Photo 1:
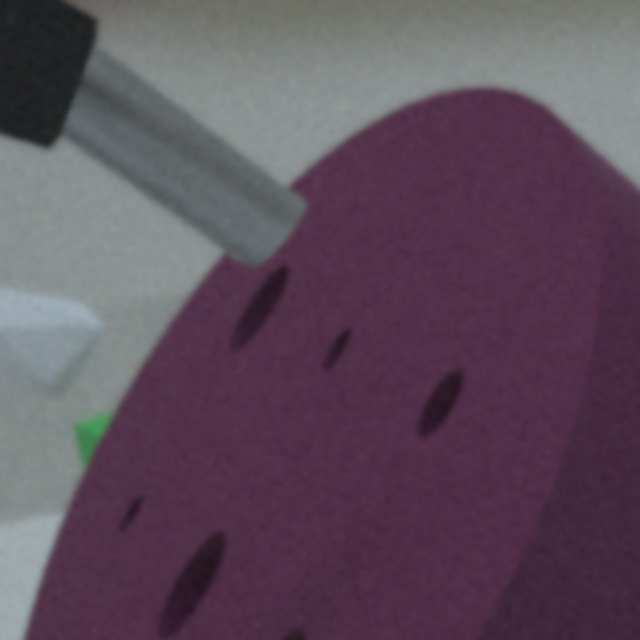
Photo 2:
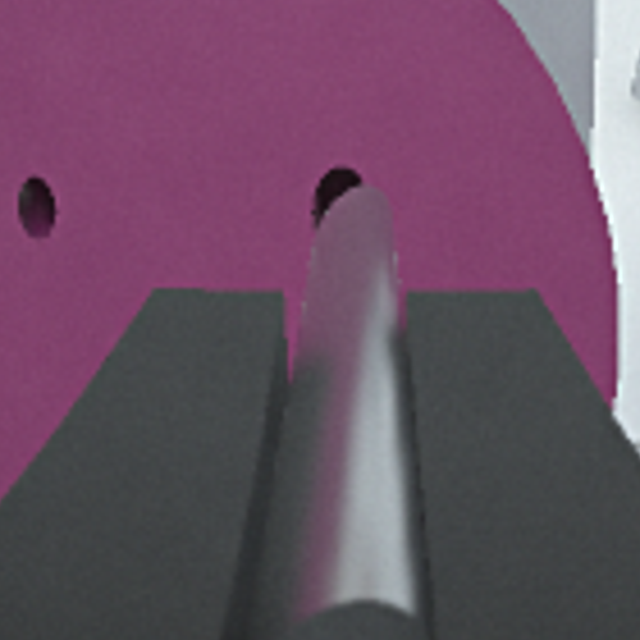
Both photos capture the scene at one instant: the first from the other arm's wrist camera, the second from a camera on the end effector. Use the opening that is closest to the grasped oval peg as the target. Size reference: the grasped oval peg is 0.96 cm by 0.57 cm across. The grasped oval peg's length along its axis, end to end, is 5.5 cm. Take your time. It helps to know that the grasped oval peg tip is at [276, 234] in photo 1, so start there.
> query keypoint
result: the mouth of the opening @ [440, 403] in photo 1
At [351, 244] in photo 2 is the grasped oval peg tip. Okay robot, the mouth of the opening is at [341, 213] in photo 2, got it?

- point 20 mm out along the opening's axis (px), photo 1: [308, 323]
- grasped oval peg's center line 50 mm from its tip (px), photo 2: [334, 624]
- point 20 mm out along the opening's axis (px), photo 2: [339, 281]
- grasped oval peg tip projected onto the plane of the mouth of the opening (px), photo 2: [352, 153]
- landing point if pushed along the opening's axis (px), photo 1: [471, 361]

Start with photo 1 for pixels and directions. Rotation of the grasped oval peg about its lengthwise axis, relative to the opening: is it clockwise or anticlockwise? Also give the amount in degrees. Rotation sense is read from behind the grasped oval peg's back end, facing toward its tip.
clockwise, 21 deg

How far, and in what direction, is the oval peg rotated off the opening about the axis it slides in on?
21 degrees clockwise

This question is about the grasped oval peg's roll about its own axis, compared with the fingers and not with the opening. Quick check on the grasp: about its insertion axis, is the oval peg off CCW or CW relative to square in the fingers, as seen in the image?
CW

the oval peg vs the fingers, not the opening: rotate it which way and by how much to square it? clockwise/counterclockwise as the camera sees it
counterclockwise, 21°

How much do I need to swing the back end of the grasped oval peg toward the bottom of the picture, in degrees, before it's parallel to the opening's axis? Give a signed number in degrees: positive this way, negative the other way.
3

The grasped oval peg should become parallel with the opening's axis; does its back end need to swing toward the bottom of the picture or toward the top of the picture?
down
